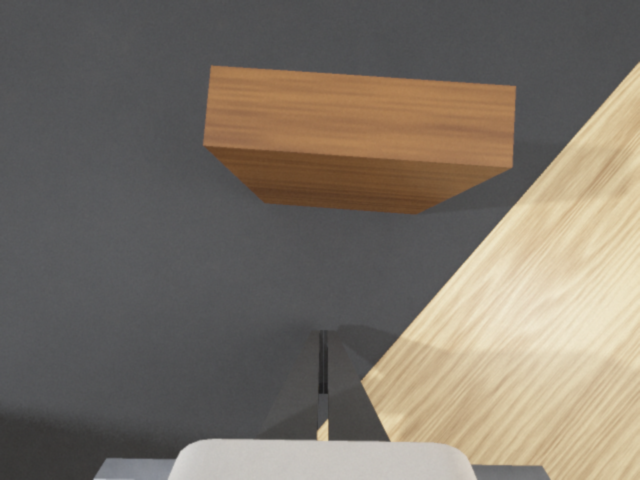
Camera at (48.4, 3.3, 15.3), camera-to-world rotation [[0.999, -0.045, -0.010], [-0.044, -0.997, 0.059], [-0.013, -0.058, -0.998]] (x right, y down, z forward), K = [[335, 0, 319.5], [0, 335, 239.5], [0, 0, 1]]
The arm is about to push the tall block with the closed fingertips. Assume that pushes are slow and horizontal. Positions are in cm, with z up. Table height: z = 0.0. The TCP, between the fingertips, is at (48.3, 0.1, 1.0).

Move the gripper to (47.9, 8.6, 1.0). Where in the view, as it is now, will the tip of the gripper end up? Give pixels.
(307, 139)

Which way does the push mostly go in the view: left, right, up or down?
up

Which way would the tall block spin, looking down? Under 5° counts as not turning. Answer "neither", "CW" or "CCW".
CW
